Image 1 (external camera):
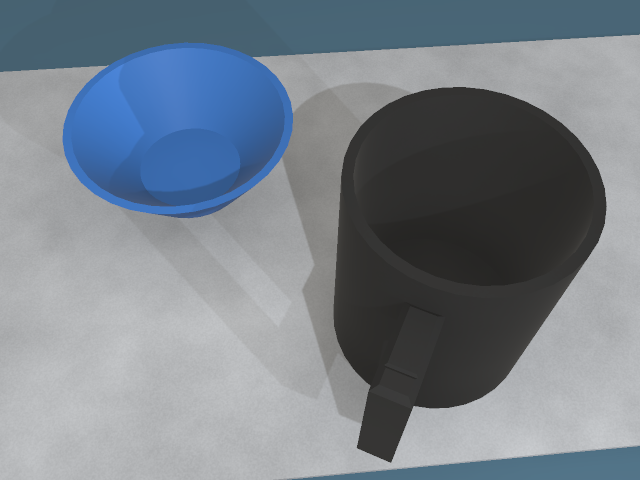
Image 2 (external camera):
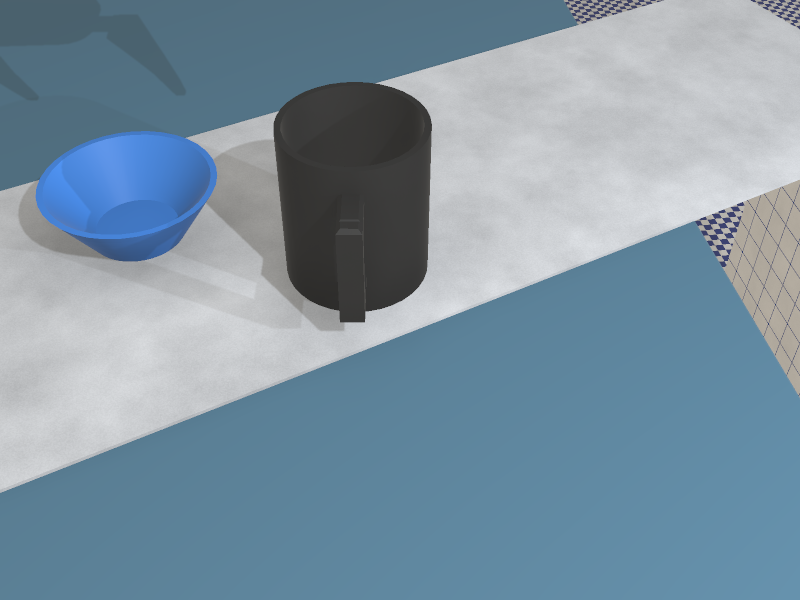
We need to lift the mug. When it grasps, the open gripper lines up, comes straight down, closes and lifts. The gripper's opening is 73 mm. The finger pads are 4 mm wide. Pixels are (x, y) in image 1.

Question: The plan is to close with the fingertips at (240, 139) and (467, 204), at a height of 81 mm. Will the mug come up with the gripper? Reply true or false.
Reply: true
